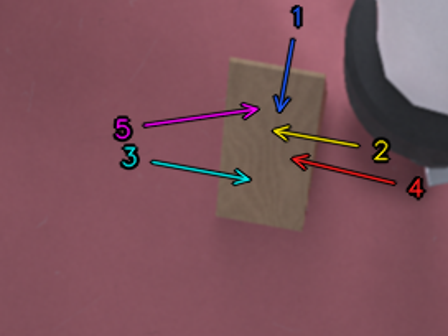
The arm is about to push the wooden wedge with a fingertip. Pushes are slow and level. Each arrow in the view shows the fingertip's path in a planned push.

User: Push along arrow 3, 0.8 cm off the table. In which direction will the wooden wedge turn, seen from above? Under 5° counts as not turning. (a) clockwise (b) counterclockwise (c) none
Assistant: b
